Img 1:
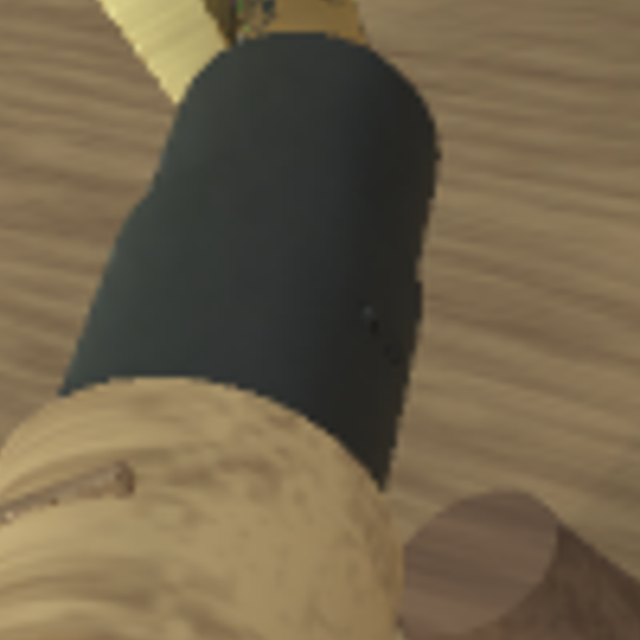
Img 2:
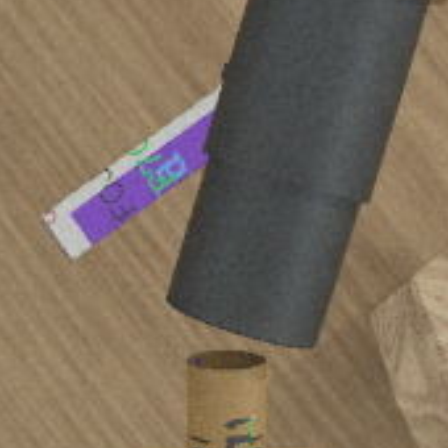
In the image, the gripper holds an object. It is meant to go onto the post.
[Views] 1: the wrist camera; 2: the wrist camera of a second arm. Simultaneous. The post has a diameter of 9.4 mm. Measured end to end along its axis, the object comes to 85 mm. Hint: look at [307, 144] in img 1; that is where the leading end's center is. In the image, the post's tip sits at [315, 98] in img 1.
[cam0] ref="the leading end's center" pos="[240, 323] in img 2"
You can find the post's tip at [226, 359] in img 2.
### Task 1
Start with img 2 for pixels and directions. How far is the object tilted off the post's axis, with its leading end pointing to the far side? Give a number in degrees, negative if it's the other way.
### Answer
-4
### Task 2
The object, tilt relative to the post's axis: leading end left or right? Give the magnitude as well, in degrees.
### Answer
17 degrees left
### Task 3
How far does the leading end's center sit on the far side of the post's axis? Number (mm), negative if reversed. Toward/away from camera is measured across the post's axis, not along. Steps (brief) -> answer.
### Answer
Img 2: leading end at [240, 323], post at [226, 359]
Img 1: leading end at [307, 144], post at [315, 98]
Let g be the gap along the axis, d the offset away from img 2's camera, and s the offset to the right in img 2
s ≈ 1.7 mm
In img 2 it looks 4.3 mm out along the axis: 0.97 g + 0.26 d = 4.3
In img 1 it looks 3.0 mm out along the axis: 0.35 g + 0.9 d + 0.27 s = 3.0
Solving: g = 4.1 mm, d = 1.2 mm
Answer: 1.2
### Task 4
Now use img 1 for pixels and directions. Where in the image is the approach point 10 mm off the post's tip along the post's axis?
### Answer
[327, 148]
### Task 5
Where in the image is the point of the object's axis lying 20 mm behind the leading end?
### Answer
[259, 312]
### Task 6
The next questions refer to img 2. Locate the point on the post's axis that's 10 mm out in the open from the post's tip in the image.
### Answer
[225, 276]
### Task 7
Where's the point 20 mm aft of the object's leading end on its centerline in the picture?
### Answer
[290, 160]
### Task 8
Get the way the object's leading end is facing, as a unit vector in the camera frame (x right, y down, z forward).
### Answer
[-0.29, 0.95, 0.11]
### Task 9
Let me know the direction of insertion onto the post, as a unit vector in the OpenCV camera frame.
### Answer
[0.01, 0.99, 0.17]
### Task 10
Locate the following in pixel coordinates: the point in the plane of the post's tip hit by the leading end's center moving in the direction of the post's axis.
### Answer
[240, 357]
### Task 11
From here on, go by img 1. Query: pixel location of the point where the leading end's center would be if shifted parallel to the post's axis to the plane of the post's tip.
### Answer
[303, 123]
